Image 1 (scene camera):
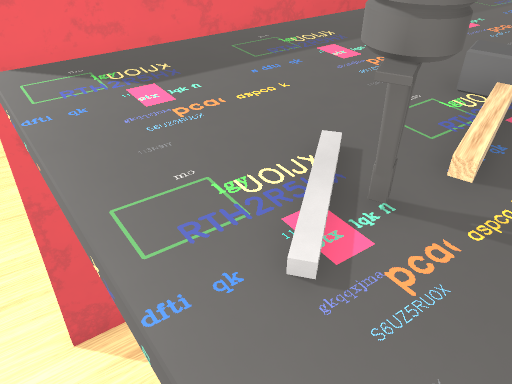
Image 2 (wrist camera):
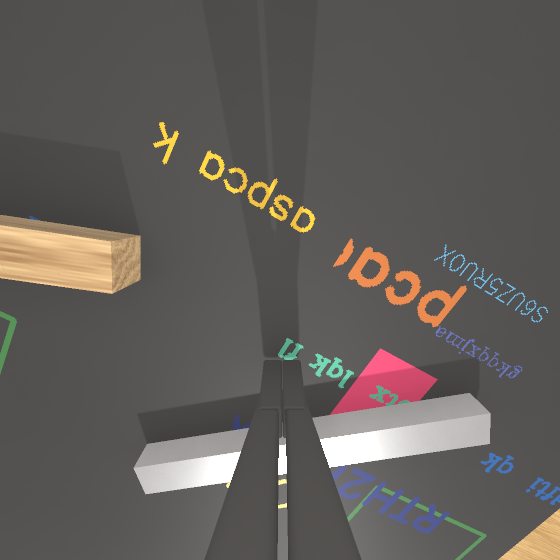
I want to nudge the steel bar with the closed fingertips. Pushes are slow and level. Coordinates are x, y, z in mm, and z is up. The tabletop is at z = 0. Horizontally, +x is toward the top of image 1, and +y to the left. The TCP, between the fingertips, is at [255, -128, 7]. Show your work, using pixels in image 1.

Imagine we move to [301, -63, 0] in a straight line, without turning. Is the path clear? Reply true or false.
Path of the gripper's tip: [379, 195] to [294, 173]
Height above the table: 7 mm to 0 mm
After 33 mm, a finger hits the steel bar at [332, 178].
Answer: false
